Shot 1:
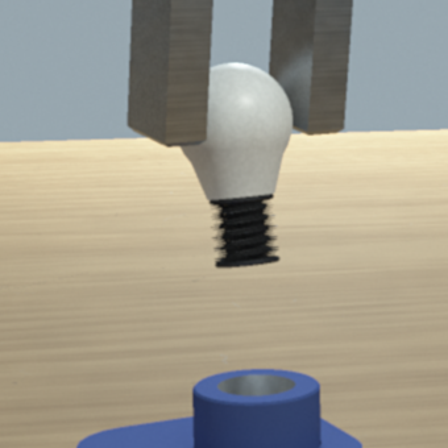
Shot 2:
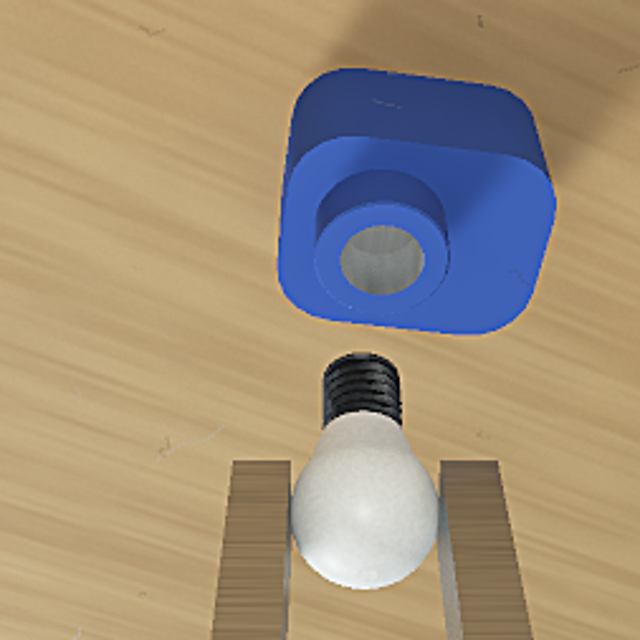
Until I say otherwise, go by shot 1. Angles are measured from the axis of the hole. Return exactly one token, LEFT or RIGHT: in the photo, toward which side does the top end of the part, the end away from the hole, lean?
LEFT
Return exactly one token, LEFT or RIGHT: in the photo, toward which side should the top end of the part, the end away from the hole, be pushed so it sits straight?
RIGHT
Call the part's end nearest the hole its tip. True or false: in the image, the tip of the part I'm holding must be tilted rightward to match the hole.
False
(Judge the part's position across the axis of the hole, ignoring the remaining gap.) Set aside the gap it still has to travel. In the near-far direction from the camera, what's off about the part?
It's too far from the camera.
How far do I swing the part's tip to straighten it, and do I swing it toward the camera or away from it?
8°, away from the camera
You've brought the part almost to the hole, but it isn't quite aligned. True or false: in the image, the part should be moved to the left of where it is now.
False
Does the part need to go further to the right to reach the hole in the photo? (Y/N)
Y
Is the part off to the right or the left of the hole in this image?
The left
